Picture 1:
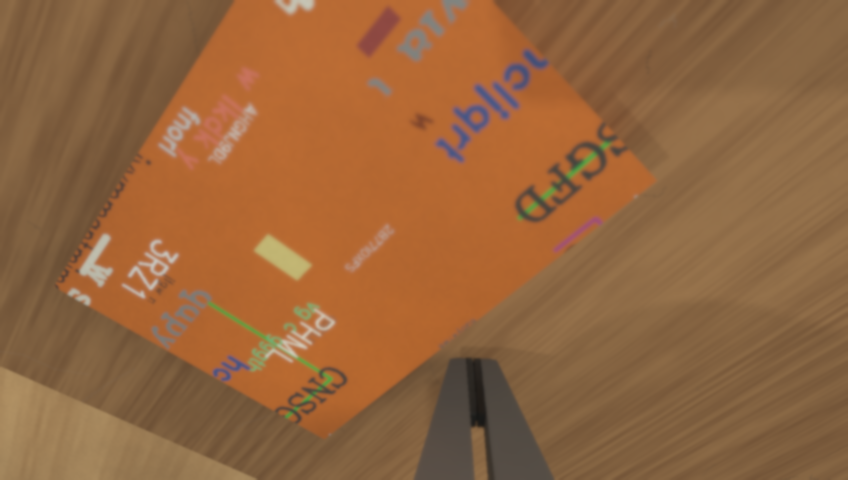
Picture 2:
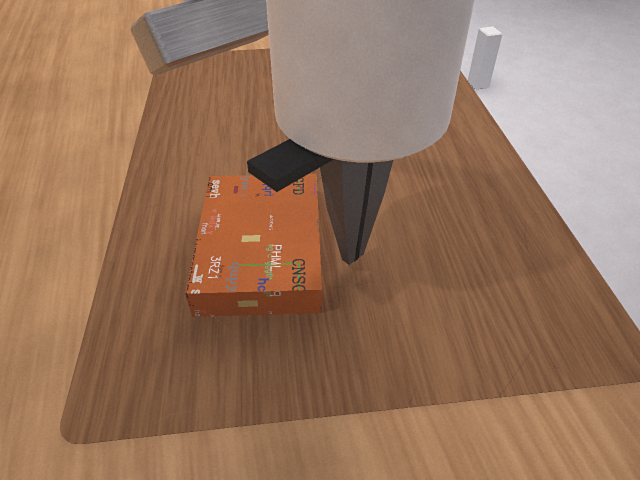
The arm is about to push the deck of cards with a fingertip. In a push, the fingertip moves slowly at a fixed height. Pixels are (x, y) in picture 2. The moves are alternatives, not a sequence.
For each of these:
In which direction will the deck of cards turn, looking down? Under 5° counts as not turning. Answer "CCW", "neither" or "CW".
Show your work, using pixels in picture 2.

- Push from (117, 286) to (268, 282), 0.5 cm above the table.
Center of mass: (260, 238)
Looking along the push, its line passes 2.8 cm right of the center of mass.
Pushing on the right turns it counterclockwise.
Answer: CCW

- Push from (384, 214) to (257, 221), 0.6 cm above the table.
Center of mass: (260, 238)
Looking along the push, its line passes 1.7 cm right of the center of mass.
Pushing on the right turns it counterclockwise.
Answer: CCW

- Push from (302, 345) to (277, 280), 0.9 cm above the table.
Center of mass: (260, 238)
Looking along the push, its line passes 0.1 cm right of the center of mass.
That leaves almost no lever to turn it.
Answer: neither

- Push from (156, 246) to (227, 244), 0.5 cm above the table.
Center of mass: (260, 238)
The line of the push goes through the center of mass.
That leaves almost no lever to turn it.
Answer: neither

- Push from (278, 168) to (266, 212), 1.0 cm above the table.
Center of mass: (260, 238)
The line of the push goes through the center of mass.
That leaves almost no lever to turn it.
Answer: neither

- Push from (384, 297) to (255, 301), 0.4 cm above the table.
Center of mass: (260, 238)
Looking along the push, its line passes 3.9 cm left of the center of mass.
Pushing on the left turns it clockwise.
Answer: CW

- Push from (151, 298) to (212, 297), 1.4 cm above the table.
Center of mass: (260, 238)
Looking along the push, its line passes 4.4 cm right of the center of mass.
Pushing on the right turns it counterclockwise.
Answer: CCW

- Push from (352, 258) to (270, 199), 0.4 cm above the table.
Center of mass: (260, 238)
Looking along the push, its line passes 2.8 cm right of the center of mass.
Pushing on the right turns it counterclockwise.
Answer: CCW
